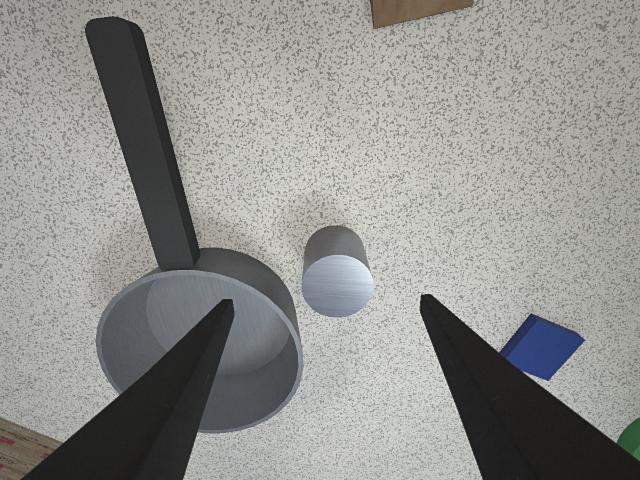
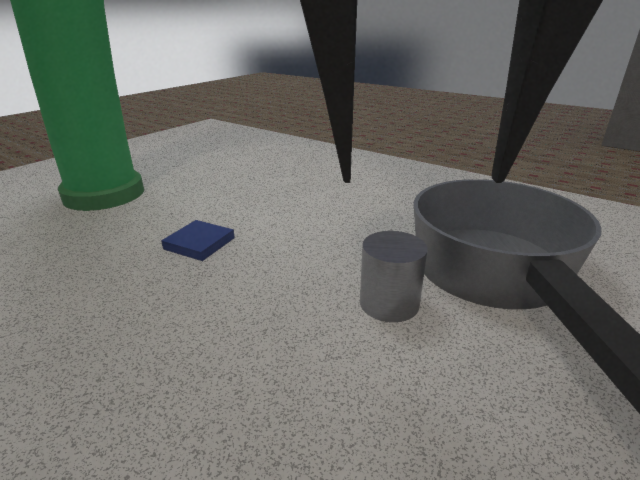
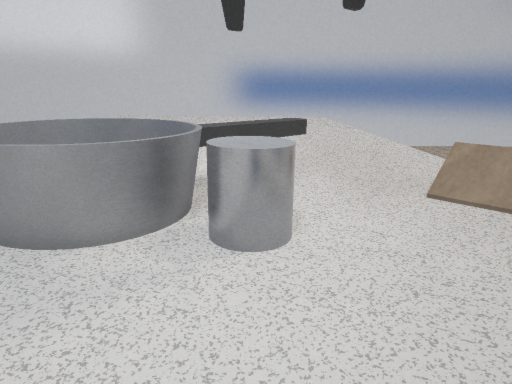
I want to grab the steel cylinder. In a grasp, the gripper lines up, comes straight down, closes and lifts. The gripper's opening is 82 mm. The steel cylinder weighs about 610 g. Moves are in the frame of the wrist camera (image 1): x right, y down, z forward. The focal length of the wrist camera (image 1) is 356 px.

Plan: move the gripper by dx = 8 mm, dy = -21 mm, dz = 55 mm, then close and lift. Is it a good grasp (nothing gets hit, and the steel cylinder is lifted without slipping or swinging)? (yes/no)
no

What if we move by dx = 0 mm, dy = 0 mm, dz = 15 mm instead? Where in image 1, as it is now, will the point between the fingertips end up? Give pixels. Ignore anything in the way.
(325, 298)

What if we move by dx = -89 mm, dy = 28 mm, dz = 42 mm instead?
(165, 341)

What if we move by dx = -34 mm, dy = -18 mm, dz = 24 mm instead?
(259, 259)

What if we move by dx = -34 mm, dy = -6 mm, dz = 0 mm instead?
(248, 292)
